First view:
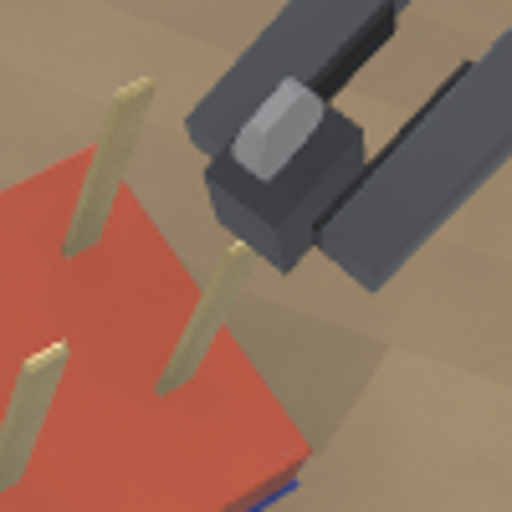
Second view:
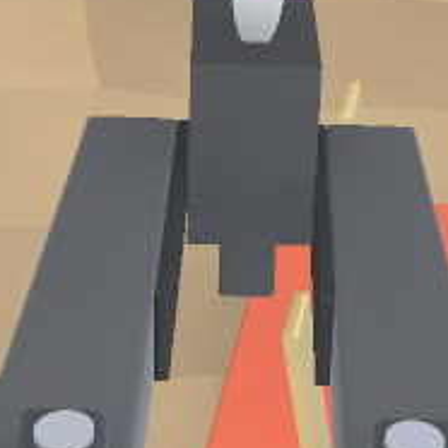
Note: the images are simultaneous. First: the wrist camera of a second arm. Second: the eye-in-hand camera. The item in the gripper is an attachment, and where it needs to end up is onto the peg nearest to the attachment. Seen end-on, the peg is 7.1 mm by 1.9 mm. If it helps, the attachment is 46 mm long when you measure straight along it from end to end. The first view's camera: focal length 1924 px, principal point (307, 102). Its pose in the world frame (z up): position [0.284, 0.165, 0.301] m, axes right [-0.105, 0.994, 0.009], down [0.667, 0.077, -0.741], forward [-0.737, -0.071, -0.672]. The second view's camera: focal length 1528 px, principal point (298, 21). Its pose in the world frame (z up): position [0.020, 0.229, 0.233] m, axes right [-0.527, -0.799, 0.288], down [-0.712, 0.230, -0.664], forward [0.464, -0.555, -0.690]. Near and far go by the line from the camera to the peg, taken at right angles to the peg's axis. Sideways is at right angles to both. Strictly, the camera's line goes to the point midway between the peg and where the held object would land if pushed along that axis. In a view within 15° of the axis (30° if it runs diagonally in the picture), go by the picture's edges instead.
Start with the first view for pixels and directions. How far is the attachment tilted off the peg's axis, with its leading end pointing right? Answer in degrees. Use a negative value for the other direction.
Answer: 12
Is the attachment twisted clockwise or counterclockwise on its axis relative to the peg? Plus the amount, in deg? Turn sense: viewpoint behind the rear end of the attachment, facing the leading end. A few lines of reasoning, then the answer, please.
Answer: Across its leading end, its midline runs from (272, 249) to (321, 193)
Matched to the peg, that would run from (266, 242) to (327, 200)
So it's rolled about 15° counterclockwise
Answer: counterclockwise, 15°
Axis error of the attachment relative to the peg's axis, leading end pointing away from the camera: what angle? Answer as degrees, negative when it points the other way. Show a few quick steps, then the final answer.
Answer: Leading end at (296, 221)
30 mm back along its center line: (282, 151)
If it were straight, that would be at (350, 127)
The difference has a component of 46.4 px towards the camera
At about 6.2 px/mm, that's 46.4 / 6.2 = 7.5 mm
Its rear end leans asin(7.5 / 30) = 14° that way, so its leading end points away from the camera
Answer: 14
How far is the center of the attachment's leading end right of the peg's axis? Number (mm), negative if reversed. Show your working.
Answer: Leading end at (296, 221), peg at (247, 243)
Gap along the axis ≈ 11.7 mm
Pushed straight on, it lands at (278, 253)
Its miss has a component of 32.9 px right
Scale that way ≈ 6.43 px/mm
Offset = 32.9 / 6.43 = 5.1 mm
Answer: 5.1
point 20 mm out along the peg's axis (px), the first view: (277, 185)
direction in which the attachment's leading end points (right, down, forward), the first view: [0.06, 0.38, 0.92]
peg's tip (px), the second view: (295, 312)
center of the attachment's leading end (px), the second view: (245, 269)
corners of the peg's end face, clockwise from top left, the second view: (293, 288), (308, 290), (297, 337), (282, 335)
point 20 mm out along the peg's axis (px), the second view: (278, 201)
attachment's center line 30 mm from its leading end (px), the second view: (254, 29)
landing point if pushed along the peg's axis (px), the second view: (256, 332)
